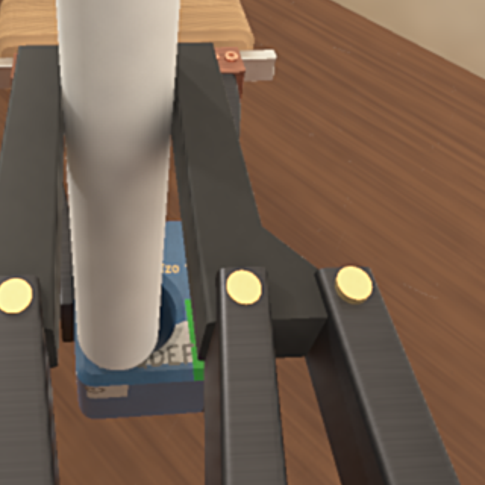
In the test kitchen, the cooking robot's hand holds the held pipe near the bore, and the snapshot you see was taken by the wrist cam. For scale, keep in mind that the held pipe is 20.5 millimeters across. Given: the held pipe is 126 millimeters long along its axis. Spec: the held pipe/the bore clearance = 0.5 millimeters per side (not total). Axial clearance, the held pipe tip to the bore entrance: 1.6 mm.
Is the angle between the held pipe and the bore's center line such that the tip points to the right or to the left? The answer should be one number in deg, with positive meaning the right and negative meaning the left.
1.2
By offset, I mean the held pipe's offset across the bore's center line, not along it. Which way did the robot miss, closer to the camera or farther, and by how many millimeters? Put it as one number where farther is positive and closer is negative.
-6 mm
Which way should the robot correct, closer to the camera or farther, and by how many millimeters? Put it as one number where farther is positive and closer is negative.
+6 mm
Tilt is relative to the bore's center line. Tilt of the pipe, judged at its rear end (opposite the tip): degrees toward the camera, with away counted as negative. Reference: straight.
-8.1°
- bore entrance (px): [137, 310]
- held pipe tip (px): [117, 330]
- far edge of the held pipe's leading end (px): [120, 294]
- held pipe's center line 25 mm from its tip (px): [117, 272]
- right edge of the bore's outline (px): [177, 313]
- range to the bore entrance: 19.0 cm
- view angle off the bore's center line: 23.4 degrees
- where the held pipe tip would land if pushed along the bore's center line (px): [117, 333]
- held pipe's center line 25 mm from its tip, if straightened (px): [119, 286]
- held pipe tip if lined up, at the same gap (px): [137, 308]
